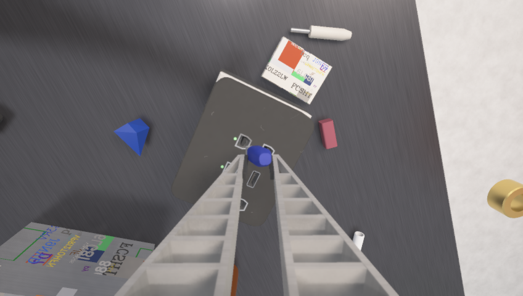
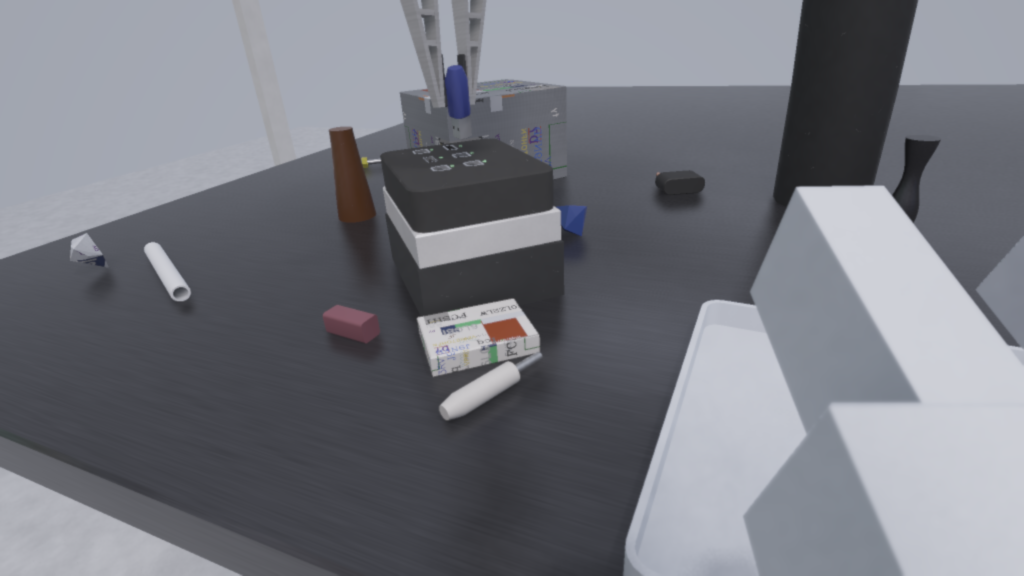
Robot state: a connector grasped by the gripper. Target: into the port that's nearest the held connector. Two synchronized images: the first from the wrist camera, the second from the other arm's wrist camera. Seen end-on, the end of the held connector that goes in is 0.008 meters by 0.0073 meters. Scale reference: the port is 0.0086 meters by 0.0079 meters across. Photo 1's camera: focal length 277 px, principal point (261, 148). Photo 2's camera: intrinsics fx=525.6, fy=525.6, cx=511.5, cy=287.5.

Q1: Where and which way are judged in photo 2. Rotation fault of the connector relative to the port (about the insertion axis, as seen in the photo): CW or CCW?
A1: CCW

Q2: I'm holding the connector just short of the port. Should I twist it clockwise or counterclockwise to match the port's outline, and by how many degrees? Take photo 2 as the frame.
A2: Clockwise, 26 degrees.

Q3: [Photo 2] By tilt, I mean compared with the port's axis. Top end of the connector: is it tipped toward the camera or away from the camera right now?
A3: toward

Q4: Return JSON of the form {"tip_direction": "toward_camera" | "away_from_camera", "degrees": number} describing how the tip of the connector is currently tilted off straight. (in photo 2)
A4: {"tip_direction": "away_from_camera", "degrees": 15}
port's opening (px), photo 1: (243, 142)
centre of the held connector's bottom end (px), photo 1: (250, 151)
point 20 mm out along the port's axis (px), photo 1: (244, 150)
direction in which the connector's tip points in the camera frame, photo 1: [-0.26, -0.10, 0.96]
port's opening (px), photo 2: (473, 163)
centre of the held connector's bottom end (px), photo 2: (461, 136)
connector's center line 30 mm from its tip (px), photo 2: (456, 80)
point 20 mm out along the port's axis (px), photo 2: (469, 126)
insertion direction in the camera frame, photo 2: [0.05, 0.89, 0.46]
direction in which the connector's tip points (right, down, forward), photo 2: [0.03, 0.74, 0.67]
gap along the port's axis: 16 mm
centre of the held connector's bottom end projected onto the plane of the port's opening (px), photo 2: (464, 164)
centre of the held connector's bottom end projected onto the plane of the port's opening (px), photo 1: (249, 145)

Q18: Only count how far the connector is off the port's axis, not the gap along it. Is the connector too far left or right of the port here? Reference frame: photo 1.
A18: right
